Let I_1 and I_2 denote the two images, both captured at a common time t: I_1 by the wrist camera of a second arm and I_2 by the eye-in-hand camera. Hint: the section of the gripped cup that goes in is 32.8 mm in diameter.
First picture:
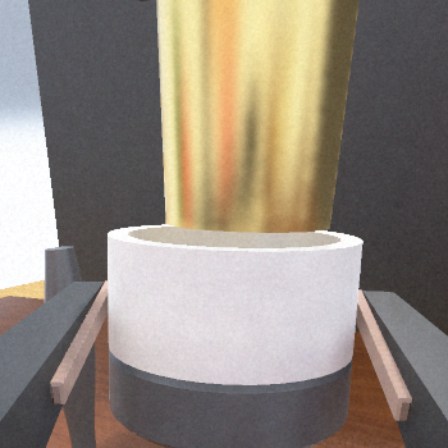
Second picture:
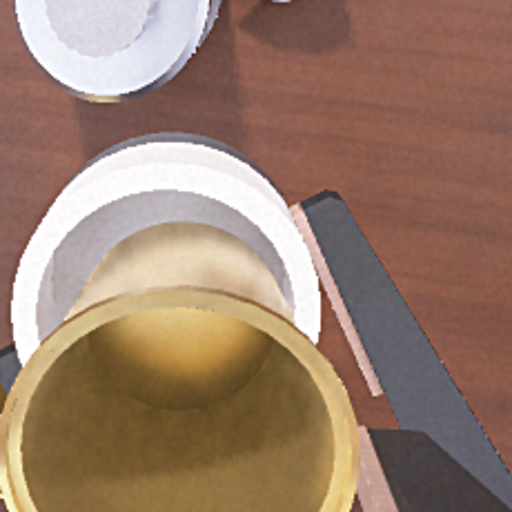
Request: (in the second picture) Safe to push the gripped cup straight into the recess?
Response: Yes. It's lined up and straight, so push it straight in.
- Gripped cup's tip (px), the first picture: (246, 224)
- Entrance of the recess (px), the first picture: (233, 235)
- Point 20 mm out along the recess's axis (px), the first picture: (236, 133)
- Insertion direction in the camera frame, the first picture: [-0.02, 0.97, 0.22]
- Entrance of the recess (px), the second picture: (163, 320)
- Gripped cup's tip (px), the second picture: (179, 321)
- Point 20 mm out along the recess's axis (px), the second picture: (160, 360)
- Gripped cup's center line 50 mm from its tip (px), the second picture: (175, 447)
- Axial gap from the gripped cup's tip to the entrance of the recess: 2 mm
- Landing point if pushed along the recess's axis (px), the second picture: (180, 317)
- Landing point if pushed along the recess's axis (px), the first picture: (246, 235)
